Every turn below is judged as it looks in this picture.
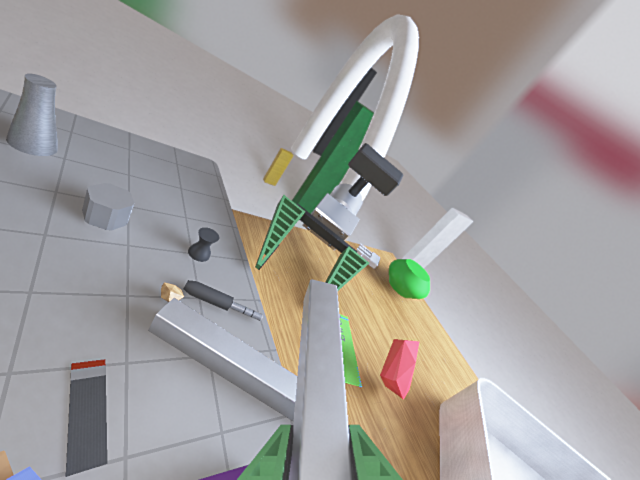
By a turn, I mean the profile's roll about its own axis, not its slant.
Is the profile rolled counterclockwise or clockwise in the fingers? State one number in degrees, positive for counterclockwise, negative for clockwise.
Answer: -16
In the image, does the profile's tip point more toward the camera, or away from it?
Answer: away
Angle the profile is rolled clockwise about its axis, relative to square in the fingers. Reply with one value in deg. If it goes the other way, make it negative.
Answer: 16
